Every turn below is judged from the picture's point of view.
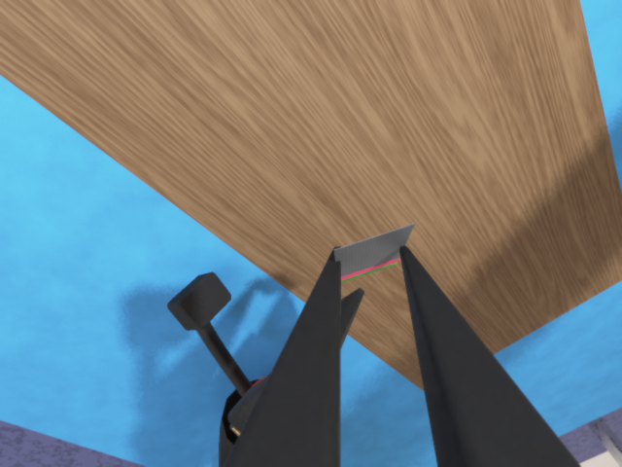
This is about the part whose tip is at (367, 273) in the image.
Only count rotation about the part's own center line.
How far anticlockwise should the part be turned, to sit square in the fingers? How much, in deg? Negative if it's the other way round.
-18

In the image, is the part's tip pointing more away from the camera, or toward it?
Away
